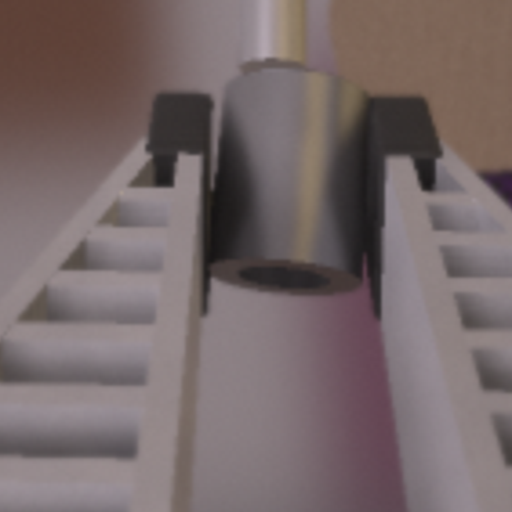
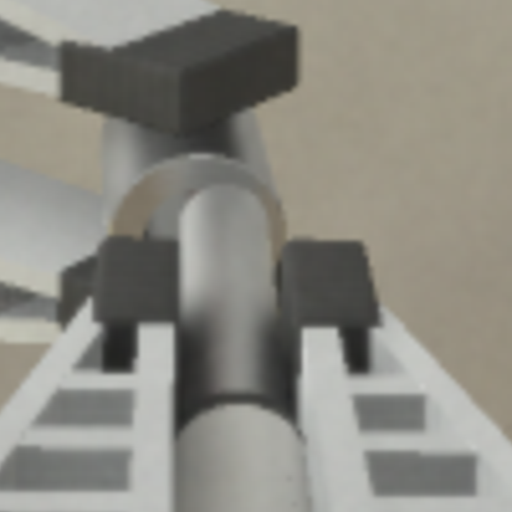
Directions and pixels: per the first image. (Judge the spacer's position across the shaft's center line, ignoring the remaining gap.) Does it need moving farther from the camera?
Yes.
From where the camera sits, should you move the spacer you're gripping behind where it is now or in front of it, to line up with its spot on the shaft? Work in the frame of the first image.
Behind
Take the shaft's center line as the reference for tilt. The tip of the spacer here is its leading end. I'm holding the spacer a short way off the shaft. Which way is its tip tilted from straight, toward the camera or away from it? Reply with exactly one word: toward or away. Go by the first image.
away
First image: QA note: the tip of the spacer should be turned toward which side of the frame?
Left
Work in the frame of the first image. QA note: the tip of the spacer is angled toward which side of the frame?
Right
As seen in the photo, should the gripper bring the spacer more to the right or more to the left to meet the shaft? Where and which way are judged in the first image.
It should bring it more to the left.
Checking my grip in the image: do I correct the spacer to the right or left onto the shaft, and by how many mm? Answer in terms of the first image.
Left, 2.9 mm
